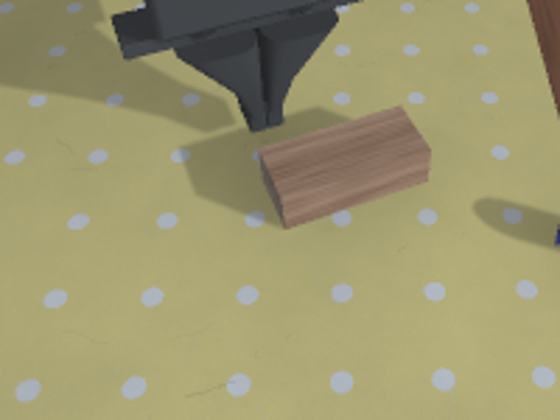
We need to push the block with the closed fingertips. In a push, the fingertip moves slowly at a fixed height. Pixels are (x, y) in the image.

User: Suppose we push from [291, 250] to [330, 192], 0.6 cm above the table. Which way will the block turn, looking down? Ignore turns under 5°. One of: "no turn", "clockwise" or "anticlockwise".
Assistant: clockwise
